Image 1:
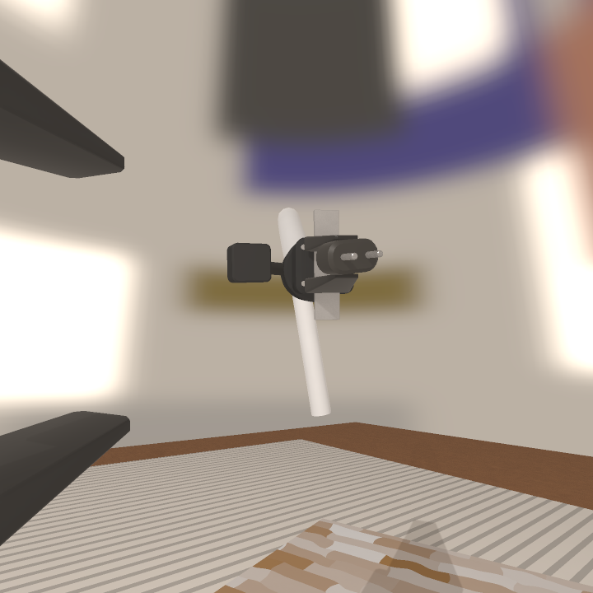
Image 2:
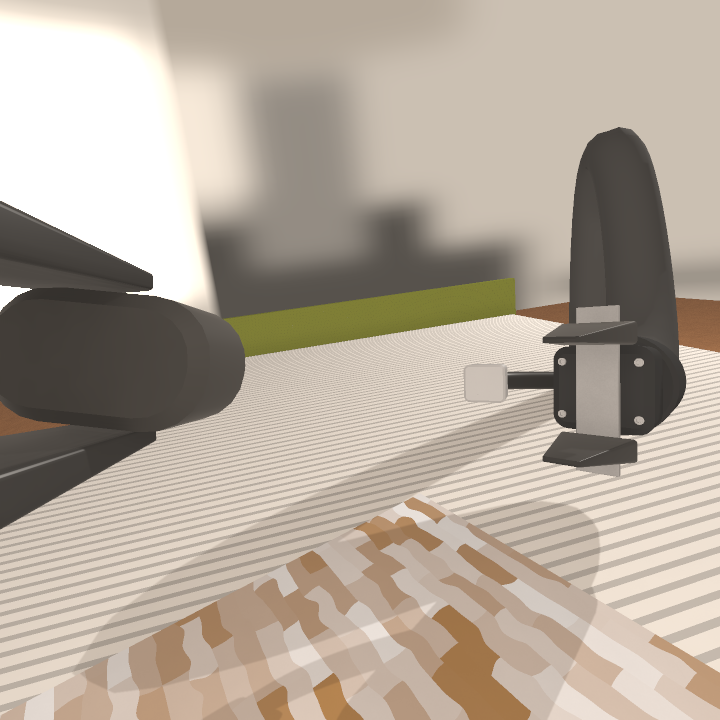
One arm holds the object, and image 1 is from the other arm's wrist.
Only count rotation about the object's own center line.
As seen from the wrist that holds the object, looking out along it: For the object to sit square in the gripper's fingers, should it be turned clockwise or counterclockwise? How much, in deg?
6° counterclockwise
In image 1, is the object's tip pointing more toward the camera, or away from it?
toward
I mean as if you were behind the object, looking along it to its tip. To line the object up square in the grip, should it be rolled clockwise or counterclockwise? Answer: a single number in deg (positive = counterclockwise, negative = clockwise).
6
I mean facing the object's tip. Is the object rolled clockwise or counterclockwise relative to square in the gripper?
counterclockwise
